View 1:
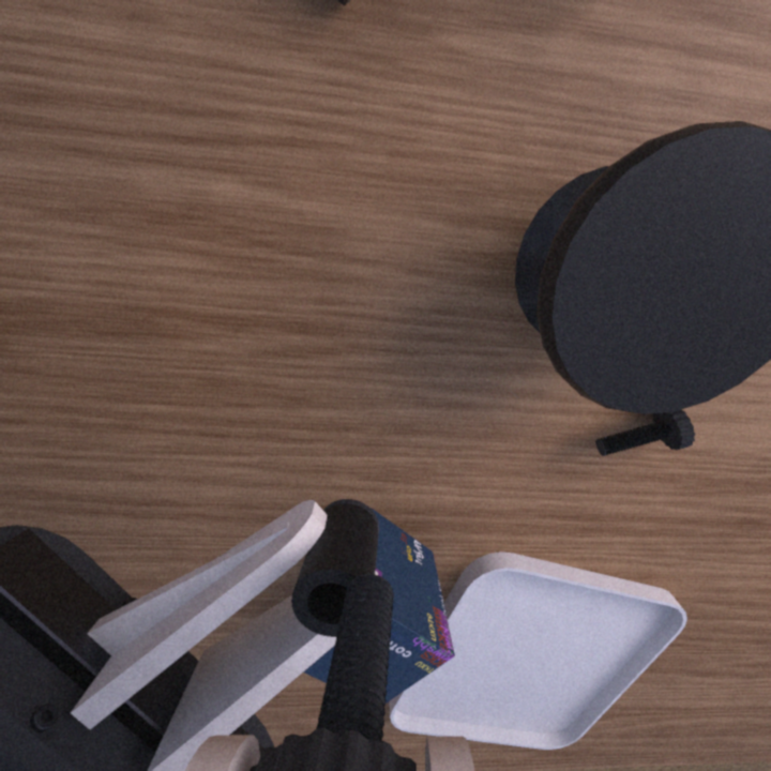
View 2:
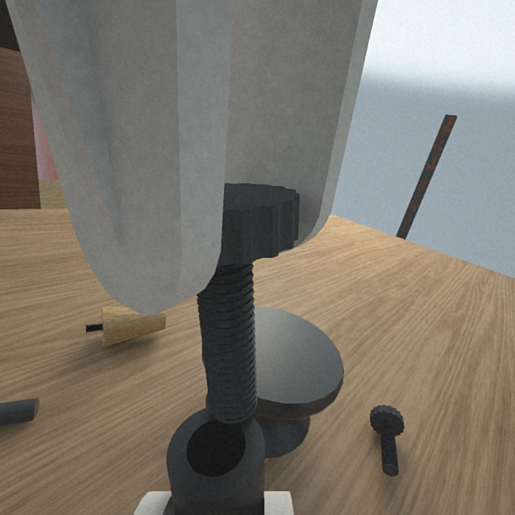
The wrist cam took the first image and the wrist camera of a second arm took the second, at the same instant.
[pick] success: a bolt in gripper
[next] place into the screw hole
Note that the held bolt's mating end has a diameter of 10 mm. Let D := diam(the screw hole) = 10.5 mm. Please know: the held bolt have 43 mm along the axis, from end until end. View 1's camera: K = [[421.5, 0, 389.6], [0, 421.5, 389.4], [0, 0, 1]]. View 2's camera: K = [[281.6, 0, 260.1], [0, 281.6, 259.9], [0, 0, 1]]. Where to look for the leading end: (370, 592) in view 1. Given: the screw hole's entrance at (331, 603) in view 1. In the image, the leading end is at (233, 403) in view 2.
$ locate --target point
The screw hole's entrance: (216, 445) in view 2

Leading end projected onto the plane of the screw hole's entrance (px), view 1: (370, 591)
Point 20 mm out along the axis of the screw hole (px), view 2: (209, 354)
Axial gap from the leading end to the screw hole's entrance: 0 mm
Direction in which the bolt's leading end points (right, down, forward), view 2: [0.02, 0.92, 0.39]
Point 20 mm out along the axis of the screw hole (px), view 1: (312, 693)
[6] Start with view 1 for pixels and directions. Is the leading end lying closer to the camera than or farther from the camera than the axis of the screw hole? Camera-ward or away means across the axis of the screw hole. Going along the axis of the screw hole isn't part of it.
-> Closer
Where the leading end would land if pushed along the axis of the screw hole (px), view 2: (233, 404)
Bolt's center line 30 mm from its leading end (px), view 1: (347, 746)
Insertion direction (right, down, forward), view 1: [0.03, -0.26, 0.97]
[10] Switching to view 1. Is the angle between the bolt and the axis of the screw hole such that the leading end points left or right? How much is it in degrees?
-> Right, 2°
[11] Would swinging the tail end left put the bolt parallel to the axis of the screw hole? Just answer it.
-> No
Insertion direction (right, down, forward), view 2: [0.00, 0.93, 0.36]
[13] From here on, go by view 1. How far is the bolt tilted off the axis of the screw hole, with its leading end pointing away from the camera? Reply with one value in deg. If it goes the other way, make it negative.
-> -1
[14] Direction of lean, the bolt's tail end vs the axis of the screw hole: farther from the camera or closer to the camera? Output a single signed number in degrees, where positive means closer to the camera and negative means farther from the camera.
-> -1
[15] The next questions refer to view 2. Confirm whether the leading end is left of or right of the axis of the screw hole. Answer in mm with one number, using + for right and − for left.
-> 4
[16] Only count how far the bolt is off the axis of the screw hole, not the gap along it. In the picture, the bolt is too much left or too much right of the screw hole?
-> Too much right
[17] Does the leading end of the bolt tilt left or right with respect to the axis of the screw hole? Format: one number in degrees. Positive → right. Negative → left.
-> 1
